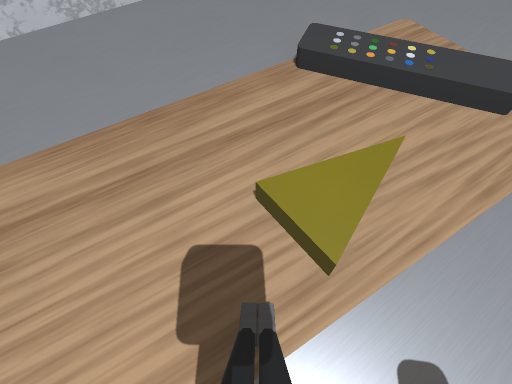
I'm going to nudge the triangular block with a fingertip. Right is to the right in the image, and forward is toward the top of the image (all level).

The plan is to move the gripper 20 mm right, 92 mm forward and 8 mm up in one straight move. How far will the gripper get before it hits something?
About 47 mm

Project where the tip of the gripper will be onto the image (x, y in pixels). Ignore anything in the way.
(287, 156)
